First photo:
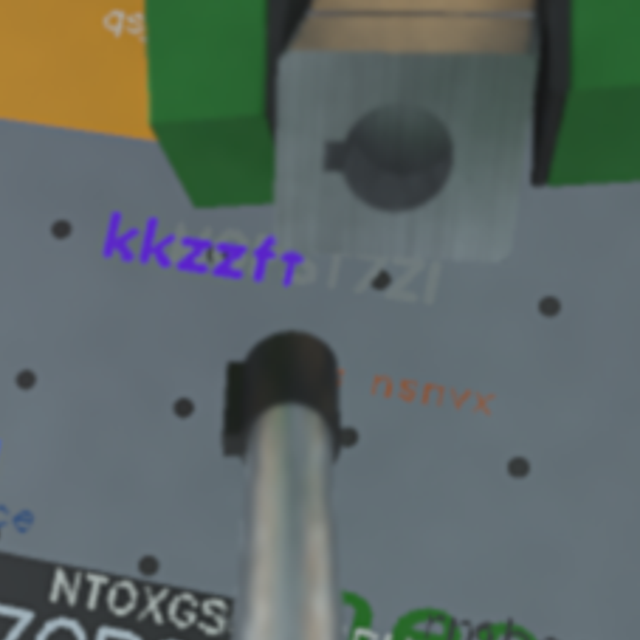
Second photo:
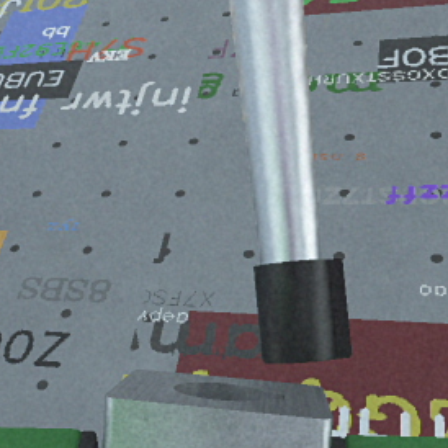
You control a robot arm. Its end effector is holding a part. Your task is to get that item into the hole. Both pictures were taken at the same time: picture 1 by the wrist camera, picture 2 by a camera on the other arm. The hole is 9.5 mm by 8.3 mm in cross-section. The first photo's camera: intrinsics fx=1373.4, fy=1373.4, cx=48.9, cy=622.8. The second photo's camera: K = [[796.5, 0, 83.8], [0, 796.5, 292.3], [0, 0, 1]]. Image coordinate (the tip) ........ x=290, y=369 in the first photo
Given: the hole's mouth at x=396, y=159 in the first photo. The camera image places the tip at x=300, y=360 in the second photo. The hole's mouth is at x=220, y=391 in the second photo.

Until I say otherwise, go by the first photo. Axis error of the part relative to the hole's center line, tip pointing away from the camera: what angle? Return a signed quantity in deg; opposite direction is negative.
-3
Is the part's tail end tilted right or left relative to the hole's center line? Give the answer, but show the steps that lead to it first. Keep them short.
Tip at x=290, y=369
30 mm back along its center line: x=288, y=618
If it were straight, that would be at x=217, y=584
The difference has a component of 77.5 px right
At about 14.88 px/mm, that's 77.5 / 14.88 = 5.2 mm
Its tail end leans asin(5.2 / 30) = 10° that way, so its tip points left
Answer: Right
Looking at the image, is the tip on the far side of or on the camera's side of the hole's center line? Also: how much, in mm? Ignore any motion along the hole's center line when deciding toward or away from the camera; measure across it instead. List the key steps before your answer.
The first photo: tip at x=290, y=369, hole at x=396, y=159
The second photo: tip at x=300, y=360, hole at x=220, y=391
Let g be the gap along the axis, d the offset away from the first photo's camera, and s the offset to the right in the first photo
s ≈ -3.0 mm
In the first photo it looks 17.8 mm out along the axis: 0.36 g + 0.93 d + 0.03 s = 17.8
In the second photo it looks 3.9 mm out along the axis: 0.98 g + 0.17 d + 0.05 s = 3.9
Solving: g = 0.9 mm, d = 18.9 mm
Answer: 18.9 mm to the far side
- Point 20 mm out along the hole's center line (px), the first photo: x=363, y=276
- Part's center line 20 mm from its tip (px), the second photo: x=282, y=176
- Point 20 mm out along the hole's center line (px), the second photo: x=236, y=161
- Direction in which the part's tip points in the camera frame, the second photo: [0.08, 1.00, -0.05]
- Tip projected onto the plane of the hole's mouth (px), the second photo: x=299, y=368
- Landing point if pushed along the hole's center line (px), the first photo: x=291, y=364
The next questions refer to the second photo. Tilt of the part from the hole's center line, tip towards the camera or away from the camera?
Towards
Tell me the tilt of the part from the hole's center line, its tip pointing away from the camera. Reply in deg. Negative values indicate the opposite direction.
-5
